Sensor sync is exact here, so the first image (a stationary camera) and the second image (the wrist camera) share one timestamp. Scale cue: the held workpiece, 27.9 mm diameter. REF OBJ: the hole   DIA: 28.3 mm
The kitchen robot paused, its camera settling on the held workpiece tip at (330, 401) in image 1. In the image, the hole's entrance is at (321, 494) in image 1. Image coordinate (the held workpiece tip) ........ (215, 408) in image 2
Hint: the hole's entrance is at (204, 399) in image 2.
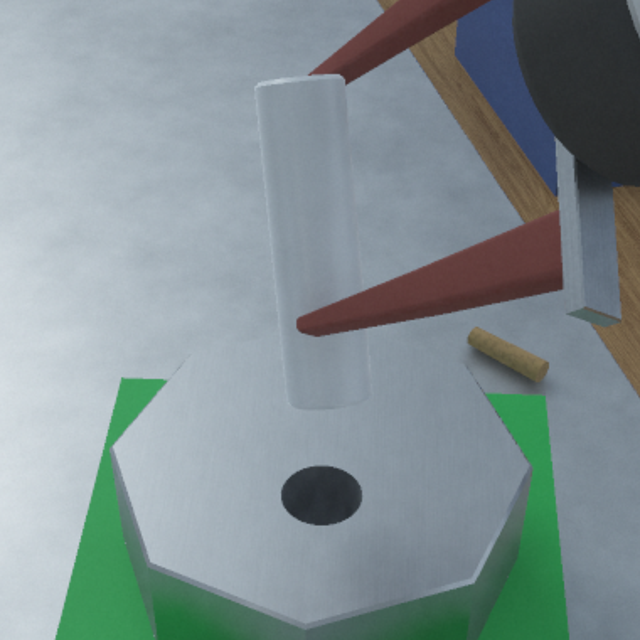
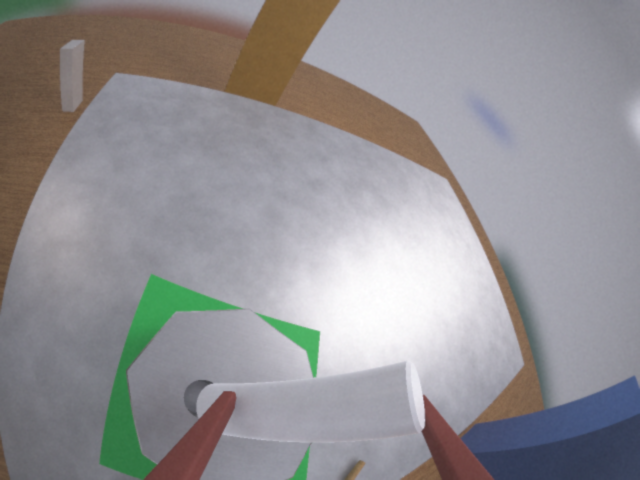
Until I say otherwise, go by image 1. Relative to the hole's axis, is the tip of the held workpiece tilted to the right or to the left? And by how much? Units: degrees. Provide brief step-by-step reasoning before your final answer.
Tip at (330, 401)
50 mm back along its center line: (315, 246)
If it were straight, that would be at (331, 278)
The difference has a component of 17.1 px to the left
At about 3.27 px/mm, that's 17.1 / 3.27 = 5.2 mm
Its tail end leans asin(5.2 / 50) = 6° that way, so its tip points to the right
Answer: Right, 6°
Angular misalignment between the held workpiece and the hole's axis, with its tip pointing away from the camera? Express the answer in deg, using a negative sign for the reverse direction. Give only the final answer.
-32
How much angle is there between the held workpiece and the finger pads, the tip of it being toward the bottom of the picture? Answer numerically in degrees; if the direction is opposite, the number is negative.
63
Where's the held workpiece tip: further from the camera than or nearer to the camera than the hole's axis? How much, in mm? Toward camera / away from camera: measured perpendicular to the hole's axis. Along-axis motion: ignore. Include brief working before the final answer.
Tip at (330, 401), hole at (321, 494)
Gap along the axis ≈ 42.2 mm
Pushed straight in, it lands at (328, 490)
Its miss has a component of 4.2 px further from the camera
Scale that way ≈ 2.12 px/mm
Offset = 4.2 / 2.12 = 2.0 mm
Answer: Further, 2.0 mm
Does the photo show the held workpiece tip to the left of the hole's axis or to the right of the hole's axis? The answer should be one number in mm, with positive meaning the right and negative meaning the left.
2.5
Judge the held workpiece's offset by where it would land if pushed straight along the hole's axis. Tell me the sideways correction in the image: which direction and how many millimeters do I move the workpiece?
Left, 2.5 mm
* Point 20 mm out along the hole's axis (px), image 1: (321, 454)
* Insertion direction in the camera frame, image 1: [0.00, 0.71, 0.70]
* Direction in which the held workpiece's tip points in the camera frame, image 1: [0.10, 0.97, 0.21]
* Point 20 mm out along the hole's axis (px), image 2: (207, 401)
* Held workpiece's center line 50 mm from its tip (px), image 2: (294, 411)
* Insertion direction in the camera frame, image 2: [-0.50, 0.50, 0.70]
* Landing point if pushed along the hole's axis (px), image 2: (206, 403)
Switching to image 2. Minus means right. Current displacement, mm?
-1.9 mm
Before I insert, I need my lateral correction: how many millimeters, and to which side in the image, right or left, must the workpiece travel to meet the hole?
1.9 mm, left
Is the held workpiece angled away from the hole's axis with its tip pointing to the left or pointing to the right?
Left
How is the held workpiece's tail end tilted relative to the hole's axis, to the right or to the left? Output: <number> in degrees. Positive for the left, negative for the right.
-32
